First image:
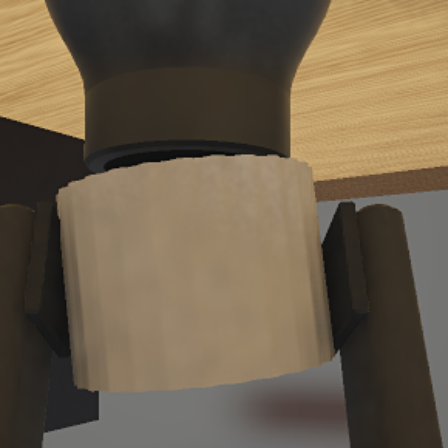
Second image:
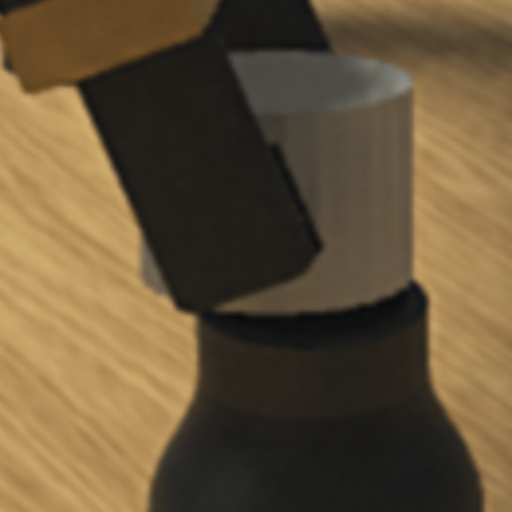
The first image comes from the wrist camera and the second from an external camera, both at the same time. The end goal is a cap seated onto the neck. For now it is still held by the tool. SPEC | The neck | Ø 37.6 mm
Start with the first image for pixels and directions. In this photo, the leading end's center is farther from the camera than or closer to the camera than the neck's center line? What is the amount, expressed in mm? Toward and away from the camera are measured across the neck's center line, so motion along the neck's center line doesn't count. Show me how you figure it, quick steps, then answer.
The first image: leading end at [184, 186], neck at [187, 169]
The second image: leading end at [277, 273], neck at [312, 297]
Let g be the gap along the axis, d the offset away from the first image's camera, and s the offset to the right in the first image
s ≈ -0.6 mm
In the first image it looks 2.9 mm out along the axis: 0.98 g + 0.2 d = 2.9
In the second image it looks -5.5 mm across the axis (right is positive): 0.99 d + 0.17 s = -5.5
Solving: g = 4.1 mm, d = -5.5 mm
Answer: 5.5 mm closer

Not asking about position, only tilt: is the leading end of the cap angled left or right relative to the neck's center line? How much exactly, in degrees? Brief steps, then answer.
Leading end at [184, 186]
30 mm back along its center line: [203, 358]
If it were straight, that would be at [184, 359]
The difference has a component of 18.9 px right
At about 5.83 px/mm, that's 18.9 / 5.83 = 3.2 mm
Its rear end leans asin(3.2 / 30) = 6° that way, so its leading end points left
Answer: 6 deg left
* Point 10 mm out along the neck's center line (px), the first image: [187, 223]
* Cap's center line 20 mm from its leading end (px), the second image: [276, 151]
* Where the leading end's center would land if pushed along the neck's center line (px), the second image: [277, 297]
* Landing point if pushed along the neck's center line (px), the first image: [184, 163]
